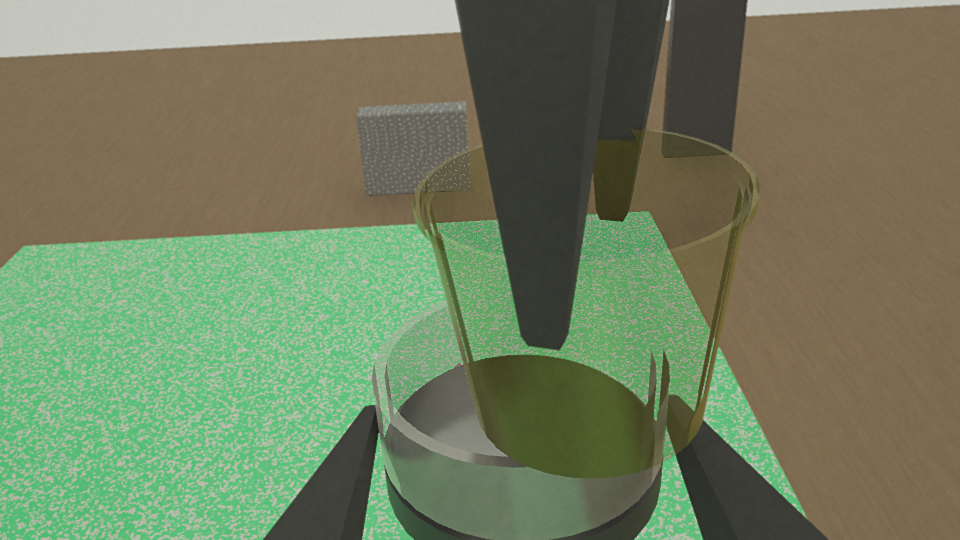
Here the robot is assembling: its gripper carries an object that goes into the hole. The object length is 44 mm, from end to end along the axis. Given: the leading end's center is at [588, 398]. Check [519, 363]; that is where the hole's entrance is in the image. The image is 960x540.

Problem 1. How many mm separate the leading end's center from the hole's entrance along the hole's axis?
2.9 mm

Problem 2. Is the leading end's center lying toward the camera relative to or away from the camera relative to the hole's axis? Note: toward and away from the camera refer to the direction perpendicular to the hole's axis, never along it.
toward

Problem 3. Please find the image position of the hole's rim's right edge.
[655, 363]

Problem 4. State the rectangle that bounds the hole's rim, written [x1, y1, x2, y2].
[384, 293, 656, 456]

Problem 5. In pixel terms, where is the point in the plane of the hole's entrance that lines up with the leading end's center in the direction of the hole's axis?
[587, 410]

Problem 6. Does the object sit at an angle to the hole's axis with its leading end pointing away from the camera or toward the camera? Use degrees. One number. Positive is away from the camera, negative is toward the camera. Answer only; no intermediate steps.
-1

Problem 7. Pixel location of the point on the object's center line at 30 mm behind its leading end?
[583, 260]

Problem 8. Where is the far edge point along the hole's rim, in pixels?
[523, 292]

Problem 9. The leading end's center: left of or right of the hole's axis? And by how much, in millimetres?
right, 13.7 mm

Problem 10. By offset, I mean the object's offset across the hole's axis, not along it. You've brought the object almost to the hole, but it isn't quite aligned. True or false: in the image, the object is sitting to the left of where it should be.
False

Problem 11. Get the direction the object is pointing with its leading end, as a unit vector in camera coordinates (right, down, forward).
[0.09, 0.87, 0.48]

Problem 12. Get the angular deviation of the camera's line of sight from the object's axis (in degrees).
52°
